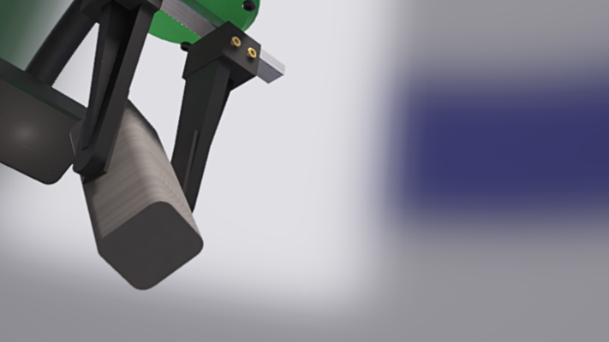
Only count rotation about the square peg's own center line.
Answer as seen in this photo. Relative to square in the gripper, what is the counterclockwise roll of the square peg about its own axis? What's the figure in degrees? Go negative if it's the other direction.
-17
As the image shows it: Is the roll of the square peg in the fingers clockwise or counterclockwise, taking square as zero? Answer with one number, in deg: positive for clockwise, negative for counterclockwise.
17
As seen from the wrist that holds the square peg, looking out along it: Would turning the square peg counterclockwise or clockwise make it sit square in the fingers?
clockwise
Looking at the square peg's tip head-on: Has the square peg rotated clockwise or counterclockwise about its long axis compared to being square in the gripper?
clockwise
